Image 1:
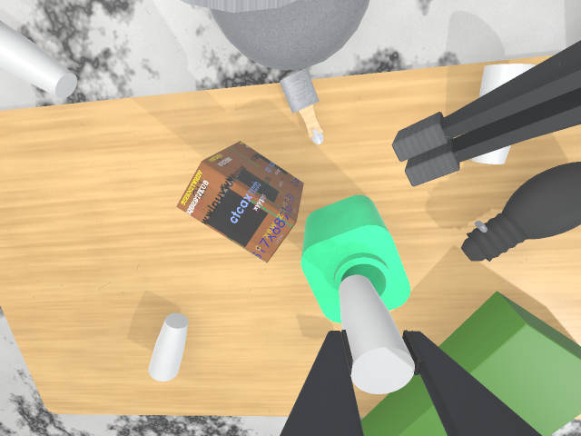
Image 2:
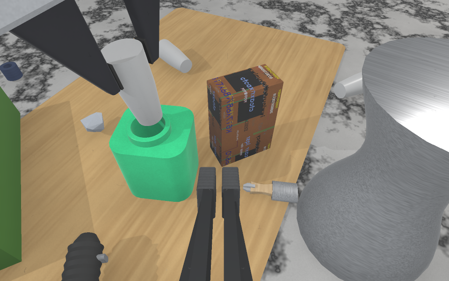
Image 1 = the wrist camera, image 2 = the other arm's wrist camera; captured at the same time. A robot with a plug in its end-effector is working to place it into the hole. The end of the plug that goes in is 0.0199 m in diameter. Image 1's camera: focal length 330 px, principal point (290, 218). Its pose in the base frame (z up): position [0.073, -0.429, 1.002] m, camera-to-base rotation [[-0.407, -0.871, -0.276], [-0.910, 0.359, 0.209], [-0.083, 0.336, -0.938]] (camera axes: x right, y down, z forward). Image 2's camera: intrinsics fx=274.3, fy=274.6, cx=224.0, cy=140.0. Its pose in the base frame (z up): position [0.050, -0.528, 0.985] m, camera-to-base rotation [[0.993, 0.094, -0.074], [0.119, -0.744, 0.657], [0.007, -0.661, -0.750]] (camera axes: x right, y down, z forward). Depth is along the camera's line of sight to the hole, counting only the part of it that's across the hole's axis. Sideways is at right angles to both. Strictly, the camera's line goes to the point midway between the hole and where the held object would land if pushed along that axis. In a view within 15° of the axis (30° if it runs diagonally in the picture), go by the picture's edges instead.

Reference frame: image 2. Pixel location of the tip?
(150, 116)
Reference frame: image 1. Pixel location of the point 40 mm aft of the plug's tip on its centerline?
(378, 357)
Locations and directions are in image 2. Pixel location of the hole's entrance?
(148, 124)
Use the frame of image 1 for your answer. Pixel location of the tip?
(355, 288)
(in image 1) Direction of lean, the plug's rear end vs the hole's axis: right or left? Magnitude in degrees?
Right, 4°
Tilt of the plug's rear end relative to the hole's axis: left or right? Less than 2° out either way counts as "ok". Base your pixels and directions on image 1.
Right
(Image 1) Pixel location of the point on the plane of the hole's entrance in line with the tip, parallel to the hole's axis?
(354, 285)
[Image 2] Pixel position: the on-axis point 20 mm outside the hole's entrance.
(140, 99)
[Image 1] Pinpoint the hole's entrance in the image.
(363, 283)
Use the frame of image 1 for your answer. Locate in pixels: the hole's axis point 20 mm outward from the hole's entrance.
(369, 309)
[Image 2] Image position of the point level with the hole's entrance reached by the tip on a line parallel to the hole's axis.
(151, 120)
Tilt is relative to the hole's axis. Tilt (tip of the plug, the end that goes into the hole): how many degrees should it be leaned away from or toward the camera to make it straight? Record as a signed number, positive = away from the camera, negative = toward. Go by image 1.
5°
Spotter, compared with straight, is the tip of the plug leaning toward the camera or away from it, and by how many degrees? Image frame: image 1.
Toward the camera, 5°
